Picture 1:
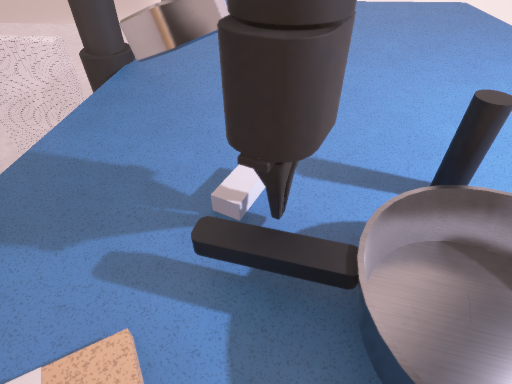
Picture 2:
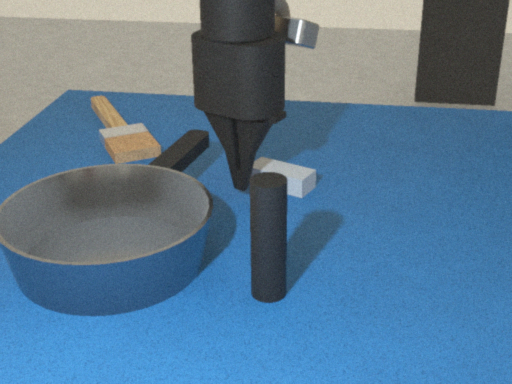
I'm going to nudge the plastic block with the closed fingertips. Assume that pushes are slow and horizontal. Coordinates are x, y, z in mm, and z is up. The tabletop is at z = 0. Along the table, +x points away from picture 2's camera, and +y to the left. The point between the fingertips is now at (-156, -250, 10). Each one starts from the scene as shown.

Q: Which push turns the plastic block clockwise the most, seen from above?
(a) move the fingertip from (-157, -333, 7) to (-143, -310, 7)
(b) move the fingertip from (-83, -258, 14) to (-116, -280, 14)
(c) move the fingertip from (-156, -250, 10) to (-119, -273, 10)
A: (c)

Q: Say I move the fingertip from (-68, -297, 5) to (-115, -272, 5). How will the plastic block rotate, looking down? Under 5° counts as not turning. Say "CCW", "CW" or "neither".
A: CCW

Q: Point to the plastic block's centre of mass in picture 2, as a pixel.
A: (281, 176)
